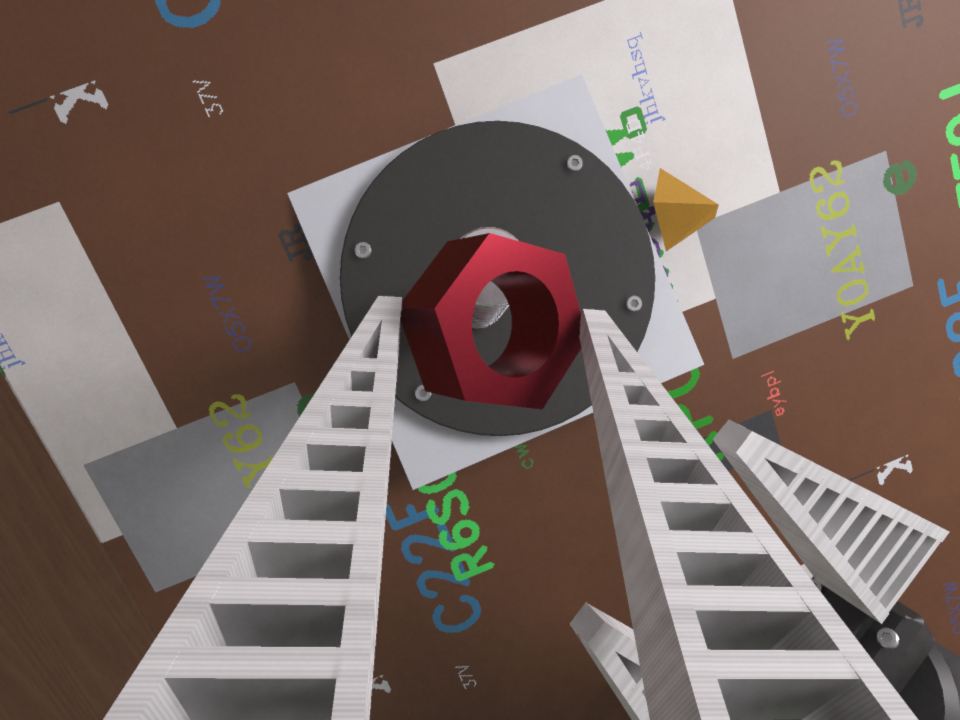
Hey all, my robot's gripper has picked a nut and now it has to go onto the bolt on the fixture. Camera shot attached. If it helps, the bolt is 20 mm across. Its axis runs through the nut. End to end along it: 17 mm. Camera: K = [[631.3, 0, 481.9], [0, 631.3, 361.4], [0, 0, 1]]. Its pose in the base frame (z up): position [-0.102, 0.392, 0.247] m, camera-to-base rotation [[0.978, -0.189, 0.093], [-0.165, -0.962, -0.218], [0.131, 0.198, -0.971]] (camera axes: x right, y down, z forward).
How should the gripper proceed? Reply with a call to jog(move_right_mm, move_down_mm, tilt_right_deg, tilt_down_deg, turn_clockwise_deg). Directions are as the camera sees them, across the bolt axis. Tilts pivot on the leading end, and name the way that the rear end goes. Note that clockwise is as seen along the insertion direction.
jog(4.3, -14.8, -30, -5, 0)
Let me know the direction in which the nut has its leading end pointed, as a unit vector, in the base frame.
[-0.43, -0.03, -0.90]
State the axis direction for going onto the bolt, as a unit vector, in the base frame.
[0.05, -0.23, -0.97]
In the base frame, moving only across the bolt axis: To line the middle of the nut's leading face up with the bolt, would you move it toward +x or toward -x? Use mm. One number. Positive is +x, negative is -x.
7
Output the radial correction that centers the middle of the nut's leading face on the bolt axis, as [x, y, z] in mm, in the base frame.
[7.0, 13.4, -2.8]
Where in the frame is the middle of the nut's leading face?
(472, 323)
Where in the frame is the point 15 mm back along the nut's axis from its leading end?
(511, 324)
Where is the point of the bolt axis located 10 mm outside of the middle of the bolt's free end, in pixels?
(491, 258)
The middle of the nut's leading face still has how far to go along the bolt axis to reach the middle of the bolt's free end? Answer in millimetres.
Unclear from nearly end-on: roughly 6 to 23 mm. A look from the side would help.
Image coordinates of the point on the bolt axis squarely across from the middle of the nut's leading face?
(492, 256)
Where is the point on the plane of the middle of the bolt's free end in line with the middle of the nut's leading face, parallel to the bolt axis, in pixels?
(471, 327)
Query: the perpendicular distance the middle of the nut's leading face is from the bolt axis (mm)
15 mm
